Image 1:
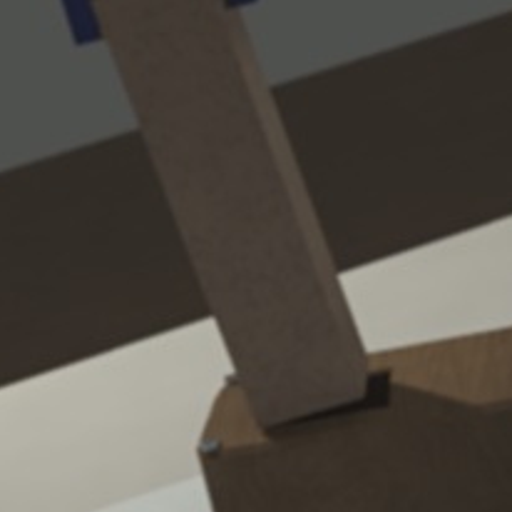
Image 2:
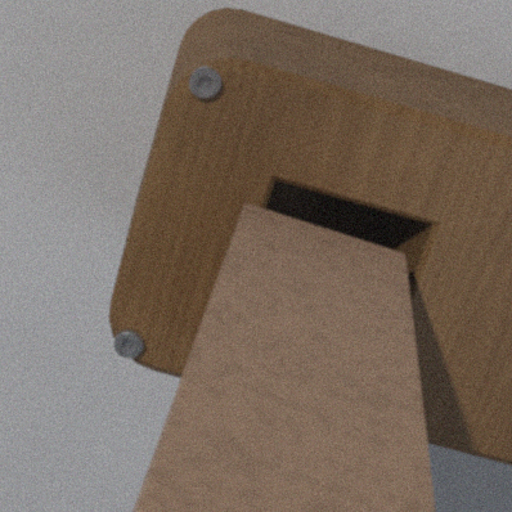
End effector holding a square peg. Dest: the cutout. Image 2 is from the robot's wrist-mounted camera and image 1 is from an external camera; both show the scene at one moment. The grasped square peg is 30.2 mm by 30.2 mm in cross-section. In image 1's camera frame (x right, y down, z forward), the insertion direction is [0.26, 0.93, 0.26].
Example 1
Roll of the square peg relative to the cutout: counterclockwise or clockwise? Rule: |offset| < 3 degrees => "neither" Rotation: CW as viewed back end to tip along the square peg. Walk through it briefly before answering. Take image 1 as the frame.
Across its tip, its midline runs from (262, 409) to (366, 378)
Matched to the cutout, that would run from (262, 409) to (366, 378)
So it's rolled about 0°
Final answer: neither
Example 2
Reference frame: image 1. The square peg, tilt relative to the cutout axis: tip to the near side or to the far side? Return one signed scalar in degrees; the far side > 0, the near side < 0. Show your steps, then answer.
If it were straight, the square peg would be seen about 71° from end-on
It's seen about 72° from end-on
Its back end leans 72 - 71 = 1° to the far side, so its tip points to the near side
Final answer: -1
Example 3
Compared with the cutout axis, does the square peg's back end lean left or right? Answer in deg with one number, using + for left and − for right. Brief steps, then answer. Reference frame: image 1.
Tip at (314, 393)
50 mm back along its center line: (251, 228)
If it were straight, that would be at (273, 221)
The difference has a component of 22.8 px left
At about 3.74 px/mm, that's 22.8 / 3.74 = 6.1 mm
Its back end leans asin(6.1 / 50) = 7° that way, so its tip points right
Final answer: 7
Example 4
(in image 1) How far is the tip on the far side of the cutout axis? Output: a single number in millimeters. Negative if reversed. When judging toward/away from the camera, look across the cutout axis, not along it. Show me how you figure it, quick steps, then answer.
Image 1: tip at (314, 393), cutout at (334, 396)
Image 2: tip at (299, 302), cutout at (329, 278)
Let g be the gap along the axis, d the offset away from image 1's camera, and s the offset to the right in image 1
s ≈ -5.2 mm
In image 1 it looks 1.8 mm out along the axis: 0.95 g + 0.32 d = 1.8
In image 2 it looks 2.9 mm out along the axis: 0.39 g - 0.85 d + 0.35 s = 2.9
Solving: g = 3.3 mm, d = -4.1 mm
Final answer: -4.1
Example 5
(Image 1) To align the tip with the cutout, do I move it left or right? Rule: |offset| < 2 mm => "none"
right
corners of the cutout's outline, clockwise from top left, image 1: (285, 387), (390, 368), (386, 405), (275, 425)
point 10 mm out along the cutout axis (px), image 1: (326, 362)
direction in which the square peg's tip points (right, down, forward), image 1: [0.38, 0.90, 0.23]
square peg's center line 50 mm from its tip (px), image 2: (280, 433)
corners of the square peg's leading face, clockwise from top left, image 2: (244, 202), (405, 253), (351, 398), (198, 348)
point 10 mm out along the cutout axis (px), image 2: (334, 300)
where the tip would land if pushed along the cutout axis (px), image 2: (298, 295)
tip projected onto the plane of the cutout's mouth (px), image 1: (316, 405)
